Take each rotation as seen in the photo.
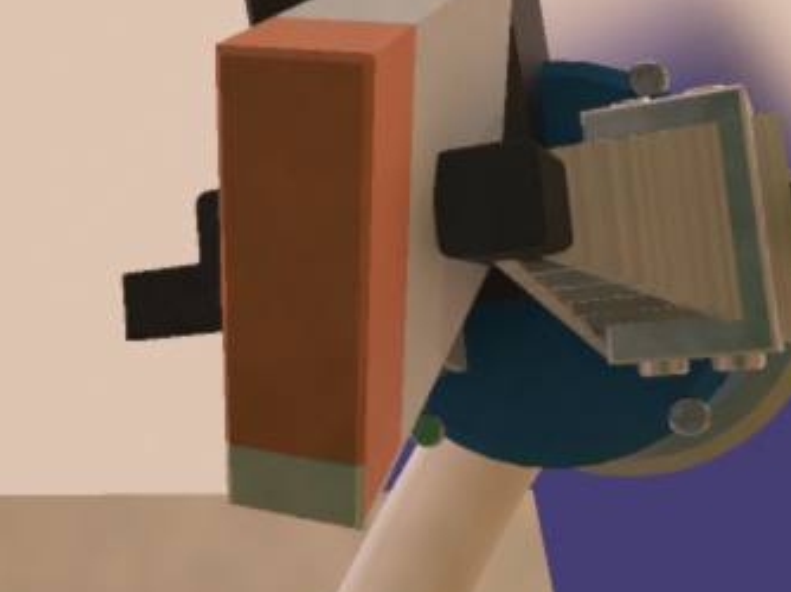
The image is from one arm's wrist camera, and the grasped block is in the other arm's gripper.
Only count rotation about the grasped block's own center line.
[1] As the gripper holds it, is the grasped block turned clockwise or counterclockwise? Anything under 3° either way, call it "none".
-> Clockwise
